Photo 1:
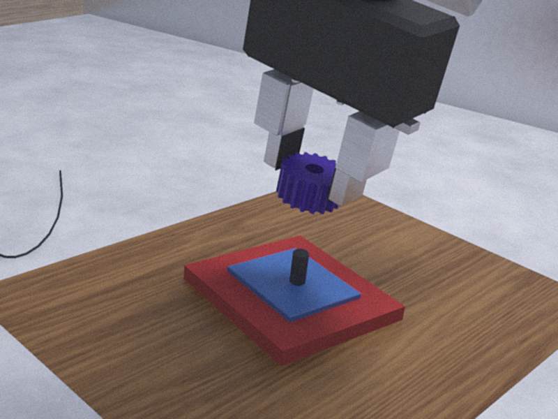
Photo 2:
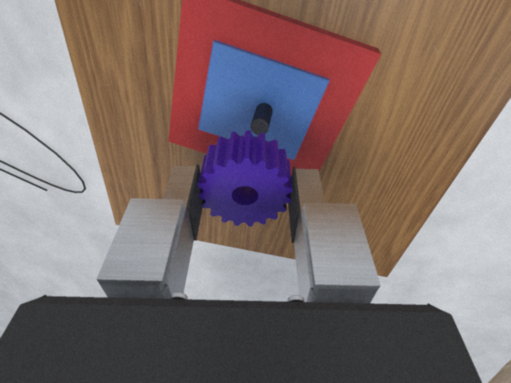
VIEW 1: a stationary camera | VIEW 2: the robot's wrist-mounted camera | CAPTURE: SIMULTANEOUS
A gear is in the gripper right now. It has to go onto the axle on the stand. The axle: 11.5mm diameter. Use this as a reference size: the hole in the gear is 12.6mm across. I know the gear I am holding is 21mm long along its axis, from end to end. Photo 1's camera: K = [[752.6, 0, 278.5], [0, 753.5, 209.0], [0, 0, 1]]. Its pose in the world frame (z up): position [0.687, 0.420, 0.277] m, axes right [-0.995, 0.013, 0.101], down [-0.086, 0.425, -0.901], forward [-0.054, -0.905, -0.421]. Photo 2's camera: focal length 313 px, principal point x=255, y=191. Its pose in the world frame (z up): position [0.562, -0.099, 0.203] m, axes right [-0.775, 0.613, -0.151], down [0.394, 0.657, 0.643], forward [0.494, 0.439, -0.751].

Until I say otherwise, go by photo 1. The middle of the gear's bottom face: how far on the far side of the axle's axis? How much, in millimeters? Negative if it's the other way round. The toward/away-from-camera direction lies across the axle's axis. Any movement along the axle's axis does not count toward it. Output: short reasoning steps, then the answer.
Photo 1: leading end at x=308, y=195, axle at x=301, y=251
Photo 2: leading end at x=246, y=167, axle at x=259, y=128
Let g be the gap along the axis, d the offset away from photo 1's camera, and s the offset to the right in photo 1
s ≈ -0.1 mm
In photo 1 it looks 37.5 mm out along the axis: 0.88 g + 0.47 d = 37.5
In photo 2 it looks 20.6 mm out along the axis: 0.5 g - 0.6 d - 0.63 s = 20.6
Solving: g = 42.1 mm, d = 0.9 mm
=> +0.9
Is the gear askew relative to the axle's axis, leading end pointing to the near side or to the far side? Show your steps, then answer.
If it were straight, the gear would be seen about 66° from end-on
It's seen about 60° from end-on
Its back end leans 66 - 60 = 6° to the near side, so its leading end points to the far side
=> far side
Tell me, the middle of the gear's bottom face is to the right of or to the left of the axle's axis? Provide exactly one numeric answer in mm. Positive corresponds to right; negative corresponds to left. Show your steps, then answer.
Leading end at x=308, y=195, axle at x=301, y=251
Gap along the axis ≈ 42.0 mm
Pushed straight on, it lands at x=301, y=251
Its miss has a component of 0.1 px left
Scale that way ≈ 1.45 px/mm
Offset = 0.1 / 1.45 = 0.1 mm
=> -0.1
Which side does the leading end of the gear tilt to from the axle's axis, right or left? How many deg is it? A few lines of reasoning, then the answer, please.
Leading end at x=308, y=195
20 mm back along its center line: x=314, y=170
If it were straight, that would be at x=311, y=168
The difference has a component of 2.6 px right
At about 1.52 px/mm, that's 2.6 / 1.52 = 1.7 mm
Its back end leans asin(1.7 / 20) = 5° that way, so its leading end points left
=> 5° left
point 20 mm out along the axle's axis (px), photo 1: x=304, y=225
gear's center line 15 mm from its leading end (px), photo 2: x=245, y=186
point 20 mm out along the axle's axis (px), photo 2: x=254, y=145
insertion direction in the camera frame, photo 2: [0.15, -0.64, 0.75]
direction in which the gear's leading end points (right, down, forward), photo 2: [0.01, -0.69, 0.72]
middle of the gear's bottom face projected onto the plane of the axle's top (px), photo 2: x=258, y=127
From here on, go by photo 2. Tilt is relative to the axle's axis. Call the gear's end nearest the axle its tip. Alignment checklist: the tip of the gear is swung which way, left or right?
left
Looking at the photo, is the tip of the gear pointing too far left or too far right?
It's pointing too far left.
